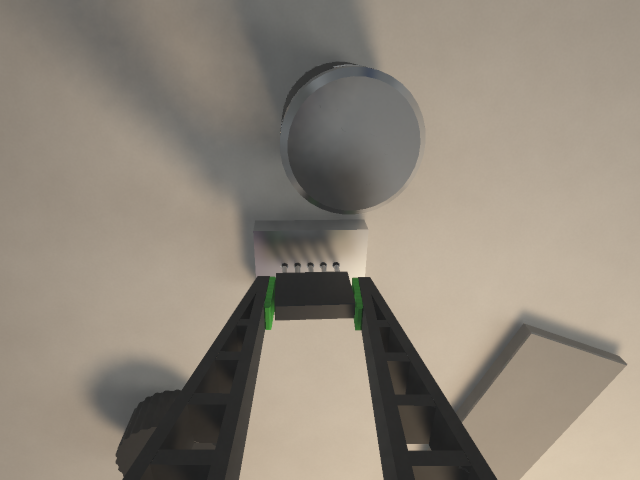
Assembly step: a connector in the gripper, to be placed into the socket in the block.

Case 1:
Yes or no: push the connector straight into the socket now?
Yes. It's lined up and straight, so slide it straight in.
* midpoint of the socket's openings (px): (310, 265)
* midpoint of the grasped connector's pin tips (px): (310, 267)
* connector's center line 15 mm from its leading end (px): (312, 288)
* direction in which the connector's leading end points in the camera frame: [-0.07, -0.43, 0.90]
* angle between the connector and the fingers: 4°
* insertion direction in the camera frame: [-0.07, -0.43, 0.90]
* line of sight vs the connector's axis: 30°
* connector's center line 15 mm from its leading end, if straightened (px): (312, 288)
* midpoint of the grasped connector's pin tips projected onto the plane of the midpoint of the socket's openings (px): (310, 265)
